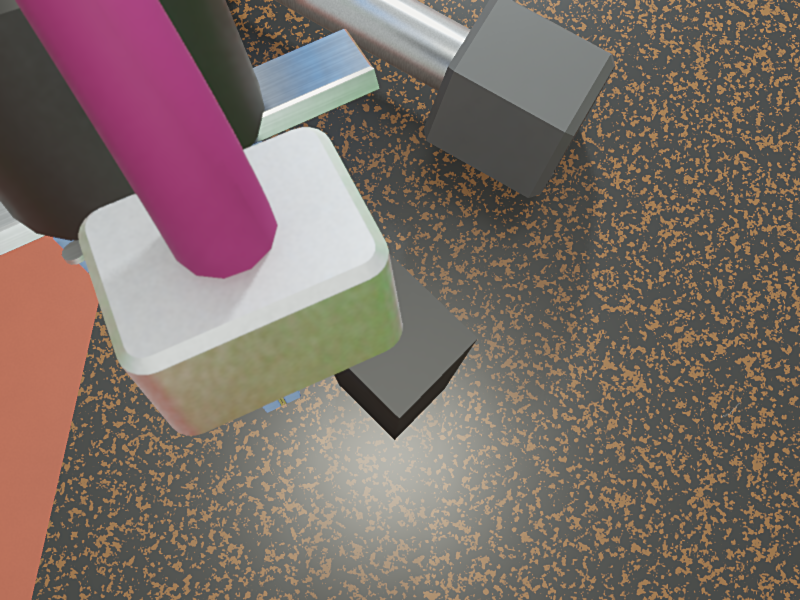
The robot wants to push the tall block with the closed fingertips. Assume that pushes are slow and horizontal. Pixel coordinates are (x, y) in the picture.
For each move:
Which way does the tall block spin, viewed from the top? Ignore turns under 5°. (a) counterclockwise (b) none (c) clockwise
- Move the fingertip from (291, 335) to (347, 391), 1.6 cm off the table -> a
